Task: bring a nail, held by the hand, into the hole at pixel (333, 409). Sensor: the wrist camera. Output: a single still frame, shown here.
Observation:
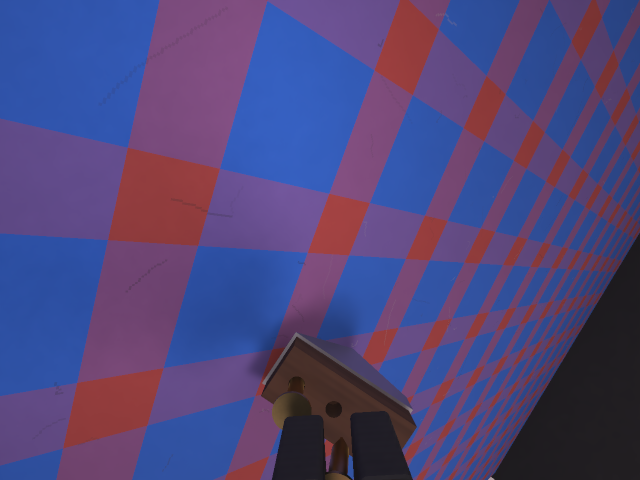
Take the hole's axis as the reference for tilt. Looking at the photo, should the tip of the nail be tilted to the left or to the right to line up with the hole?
To the left.
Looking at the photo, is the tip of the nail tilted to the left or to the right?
To the right.
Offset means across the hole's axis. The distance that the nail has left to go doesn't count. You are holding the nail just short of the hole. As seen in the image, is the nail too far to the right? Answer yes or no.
Yes
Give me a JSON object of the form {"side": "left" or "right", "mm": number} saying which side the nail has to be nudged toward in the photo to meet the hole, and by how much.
{"side": "left", "mm": 1.8}
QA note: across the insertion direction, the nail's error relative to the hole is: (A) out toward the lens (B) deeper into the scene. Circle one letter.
B
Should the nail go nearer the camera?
Yes
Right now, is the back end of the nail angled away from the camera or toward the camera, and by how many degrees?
Toward the camera, 4 degrees
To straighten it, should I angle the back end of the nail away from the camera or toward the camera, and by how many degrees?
Away from the camera, 4 degrees
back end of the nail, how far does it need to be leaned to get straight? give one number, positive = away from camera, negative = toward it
+4°
